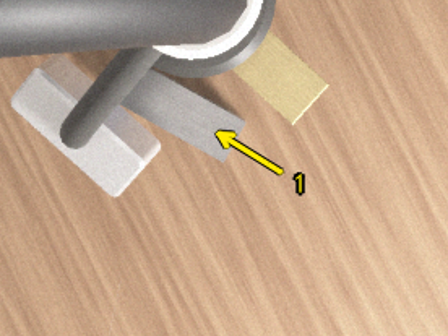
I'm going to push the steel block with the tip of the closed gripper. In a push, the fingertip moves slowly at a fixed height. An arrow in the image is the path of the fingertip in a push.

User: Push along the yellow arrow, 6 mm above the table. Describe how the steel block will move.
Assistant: It slides along with almost no turn.
